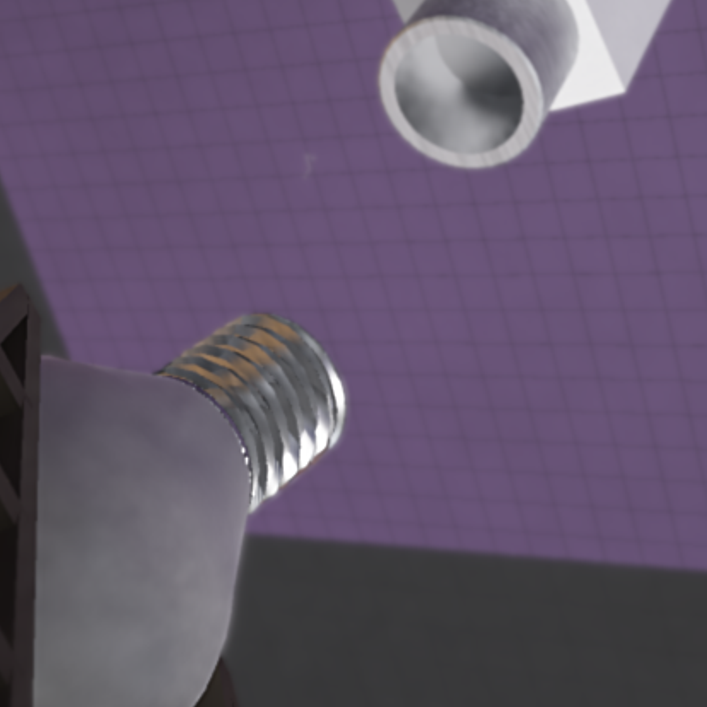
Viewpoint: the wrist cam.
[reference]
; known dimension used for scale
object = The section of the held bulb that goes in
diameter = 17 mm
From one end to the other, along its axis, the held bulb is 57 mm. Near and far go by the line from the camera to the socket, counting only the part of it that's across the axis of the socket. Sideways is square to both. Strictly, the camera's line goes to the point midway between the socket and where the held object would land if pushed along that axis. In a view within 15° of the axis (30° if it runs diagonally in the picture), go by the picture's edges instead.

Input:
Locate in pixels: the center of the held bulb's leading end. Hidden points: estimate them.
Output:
(284, 382)
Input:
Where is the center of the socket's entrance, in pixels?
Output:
(457, 95)
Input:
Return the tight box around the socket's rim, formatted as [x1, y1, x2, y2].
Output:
[394, 34, 523, 153]
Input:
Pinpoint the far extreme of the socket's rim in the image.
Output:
(427, 141)
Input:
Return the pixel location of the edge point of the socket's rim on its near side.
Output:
(490, 46)
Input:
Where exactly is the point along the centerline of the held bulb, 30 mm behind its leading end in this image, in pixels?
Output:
(89, 523)
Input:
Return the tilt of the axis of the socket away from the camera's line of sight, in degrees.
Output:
33.3°
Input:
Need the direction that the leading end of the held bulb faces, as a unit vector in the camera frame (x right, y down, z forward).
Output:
[0.61, -0.28, 0.74]
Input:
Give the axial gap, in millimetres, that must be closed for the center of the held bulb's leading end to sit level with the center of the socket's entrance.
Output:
57.3 mm
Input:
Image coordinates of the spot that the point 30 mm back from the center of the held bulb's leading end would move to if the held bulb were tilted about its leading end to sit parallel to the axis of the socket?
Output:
(151, 584)
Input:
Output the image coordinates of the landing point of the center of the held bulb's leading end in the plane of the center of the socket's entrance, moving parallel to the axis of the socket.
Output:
(454, 125)
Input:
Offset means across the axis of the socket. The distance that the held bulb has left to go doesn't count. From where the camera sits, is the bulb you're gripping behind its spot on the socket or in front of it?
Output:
Behind
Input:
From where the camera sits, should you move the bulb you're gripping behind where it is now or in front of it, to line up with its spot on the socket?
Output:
In front
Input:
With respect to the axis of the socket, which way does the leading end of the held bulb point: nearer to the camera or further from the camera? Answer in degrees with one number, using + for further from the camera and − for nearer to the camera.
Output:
1.1
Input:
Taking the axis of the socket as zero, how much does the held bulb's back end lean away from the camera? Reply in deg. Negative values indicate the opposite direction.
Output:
-1.1
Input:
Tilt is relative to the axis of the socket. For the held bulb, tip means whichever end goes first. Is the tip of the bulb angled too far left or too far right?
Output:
Too far right
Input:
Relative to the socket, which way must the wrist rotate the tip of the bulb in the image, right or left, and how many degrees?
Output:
Left, 14.8 degrees
